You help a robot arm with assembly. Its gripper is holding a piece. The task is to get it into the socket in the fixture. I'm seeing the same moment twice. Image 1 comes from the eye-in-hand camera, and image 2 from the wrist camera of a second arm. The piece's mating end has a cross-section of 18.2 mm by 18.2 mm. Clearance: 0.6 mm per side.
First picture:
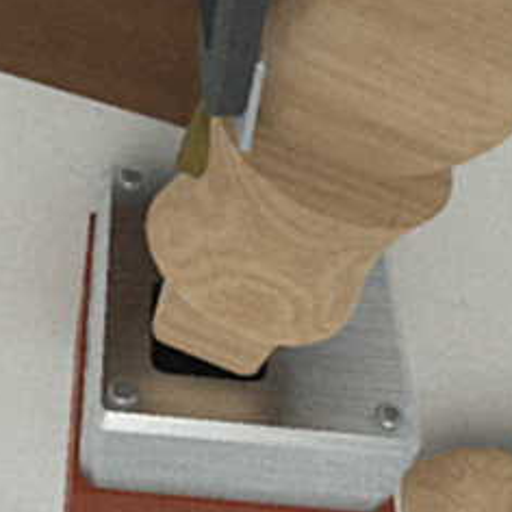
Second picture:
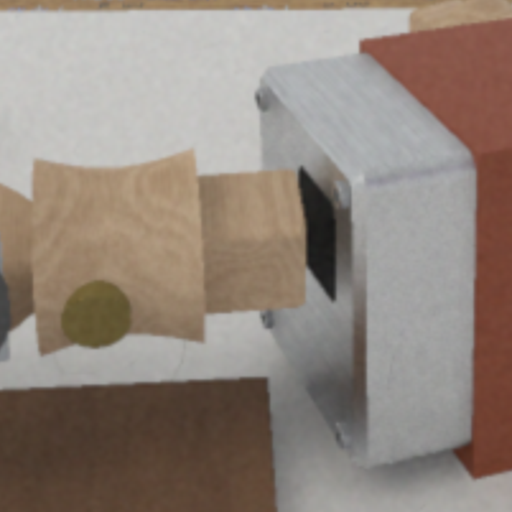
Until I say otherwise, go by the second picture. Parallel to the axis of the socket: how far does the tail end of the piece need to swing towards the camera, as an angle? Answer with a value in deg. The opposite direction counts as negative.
+11.3
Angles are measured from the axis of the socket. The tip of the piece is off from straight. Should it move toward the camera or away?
away
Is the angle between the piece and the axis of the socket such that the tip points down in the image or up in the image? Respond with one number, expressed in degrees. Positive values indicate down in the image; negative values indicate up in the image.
+6.1
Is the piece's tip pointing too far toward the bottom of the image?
Yes
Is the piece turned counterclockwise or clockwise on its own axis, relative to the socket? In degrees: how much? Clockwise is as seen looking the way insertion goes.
clockwise, 12.0°
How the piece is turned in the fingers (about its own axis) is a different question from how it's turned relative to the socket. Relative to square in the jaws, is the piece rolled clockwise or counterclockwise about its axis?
clockwise
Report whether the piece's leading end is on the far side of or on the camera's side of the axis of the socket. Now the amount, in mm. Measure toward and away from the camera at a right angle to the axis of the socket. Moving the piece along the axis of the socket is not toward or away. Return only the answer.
camera's side, 0.1 mm
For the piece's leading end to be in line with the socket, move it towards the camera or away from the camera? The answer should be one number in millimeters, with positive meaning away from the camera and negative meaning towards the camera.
+0.1
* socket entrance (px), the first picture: [208, 328]
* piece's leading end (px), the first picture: [210, 317]
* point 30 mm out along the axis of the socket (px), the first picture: [239, 211]
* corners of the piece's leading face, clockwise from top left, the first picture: [172, 259], [265, 298], [250, 378], [151, 337]
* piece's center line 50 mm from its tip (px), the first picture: [351, 109]
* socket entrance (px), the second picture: [316, 233]
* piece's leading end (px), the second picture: [299, 237]
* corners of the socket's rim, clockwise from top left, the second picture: [298, 160], [335, 206], [336, 308], [299, 257]
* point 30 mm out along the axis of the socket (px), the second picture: [151, 263]
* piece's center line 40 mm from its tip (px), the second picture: [69, 253]
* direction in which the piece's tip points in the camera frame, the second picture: [0.99, -0.05, 0.12]
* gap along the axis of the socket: 3.2 mm
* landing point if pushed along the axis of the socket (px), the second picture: [317, 233]
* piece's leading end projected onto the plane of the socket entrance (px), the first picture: [207, 328]
